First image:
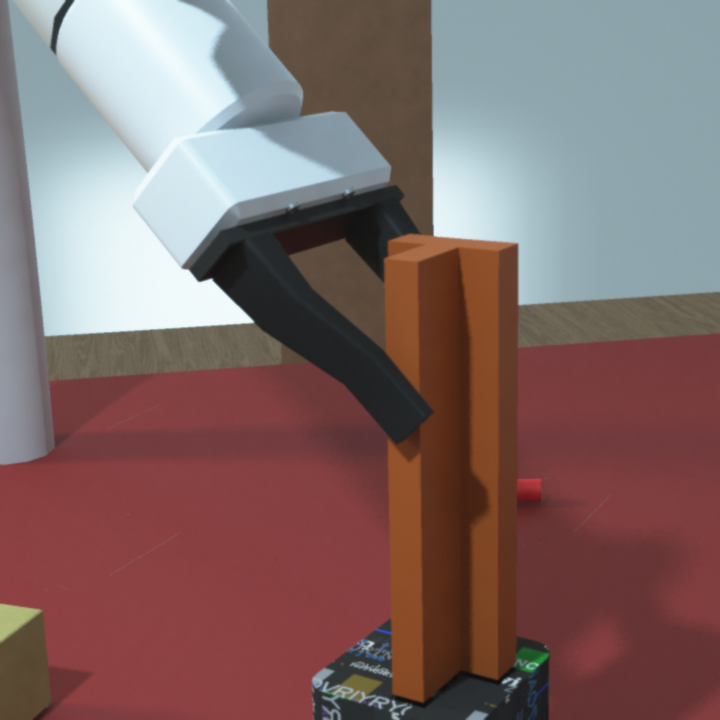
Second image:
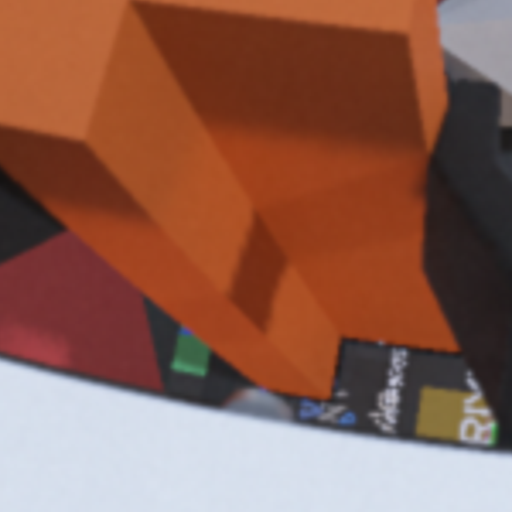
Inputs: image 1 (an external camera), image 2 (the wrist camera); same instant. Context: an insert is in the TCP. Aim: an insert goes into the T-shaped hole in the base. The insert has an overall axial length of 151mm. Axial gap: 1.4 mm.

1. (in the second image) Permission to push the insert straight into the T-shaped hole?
Yes. It's lined up and straight, so guide it straight in.
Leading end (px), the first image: [437, 673]
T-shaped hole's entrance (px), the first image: [437, 676]
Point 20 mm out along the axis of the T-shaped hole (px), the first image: [436, 624]
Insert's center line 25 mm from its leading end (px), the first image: [436, 607]
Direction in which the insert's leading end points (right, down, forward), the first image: [0.03, 0.96, 0.26]
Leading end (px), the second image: [372, 313]
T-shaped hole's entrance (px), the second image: [372, 315]
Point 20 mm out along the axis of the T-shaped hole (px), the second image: [361, 293]
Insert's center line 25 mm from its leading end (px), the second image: [358, 286]
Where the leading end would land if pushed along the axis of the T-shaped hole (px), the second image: [372, 315]
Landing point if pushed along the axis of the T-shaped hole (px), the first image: [437, 676]
